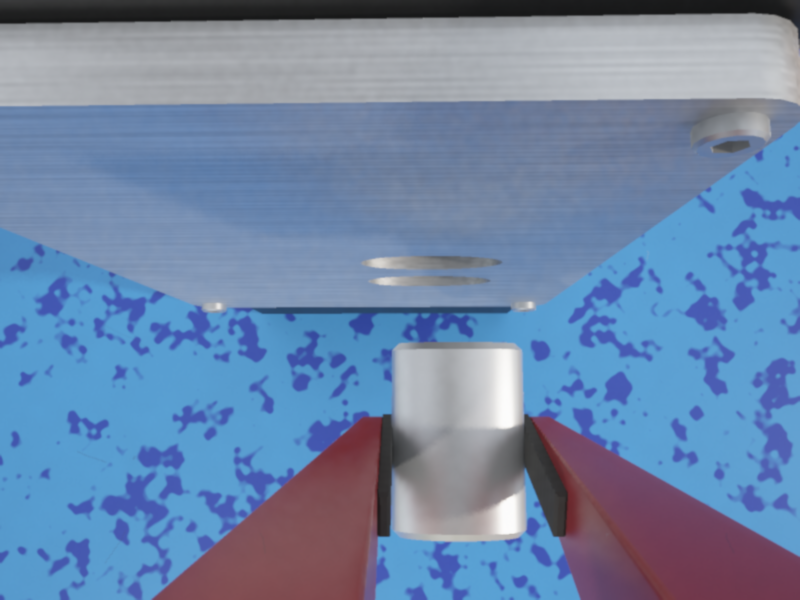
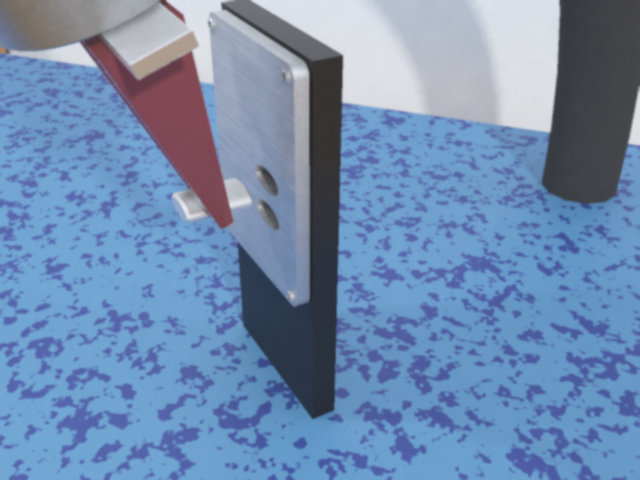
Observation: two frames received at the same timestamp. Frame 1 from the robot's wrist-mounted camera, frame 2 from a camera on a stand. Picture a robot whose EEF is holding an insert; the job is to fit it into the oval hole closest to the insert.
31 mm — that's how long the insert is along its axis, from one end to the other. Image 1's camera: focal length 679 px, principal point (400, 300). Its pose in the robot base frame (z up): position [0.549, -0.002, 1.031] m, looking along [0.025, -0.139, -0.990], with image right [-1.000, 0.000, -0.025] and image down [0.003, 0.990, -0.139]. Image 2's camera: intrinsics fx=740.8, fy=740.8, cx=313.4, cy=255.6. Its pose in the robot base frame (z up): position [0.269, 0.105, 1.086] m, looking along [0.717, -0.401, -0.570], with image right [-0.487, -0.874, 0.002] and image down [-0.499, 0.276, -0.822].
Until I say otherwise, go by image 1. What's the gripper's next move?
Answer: Move the insert 4.2 mm left. Then push it straight in.
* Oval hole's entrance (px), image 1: (431, 263)
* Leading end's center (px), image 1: (456, 343)
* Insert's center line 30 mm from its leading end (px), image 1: (459, 529)
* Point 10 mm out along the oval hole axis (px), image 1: (431, 321)
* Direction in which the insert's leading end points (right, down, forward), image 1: [0.00, -0.99, 0.14]
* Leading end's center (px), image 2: (243, 191)
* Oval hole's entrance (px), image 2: (266, 180)
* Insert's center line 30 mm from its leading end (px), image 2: (181, 208)
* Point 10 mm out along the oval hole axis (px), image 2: (247, 185)
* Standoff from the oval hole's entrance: 13.7 mm
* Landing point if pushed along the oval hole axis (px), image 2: (270, 184)
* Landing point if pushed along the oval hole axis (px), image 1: (456, 263)
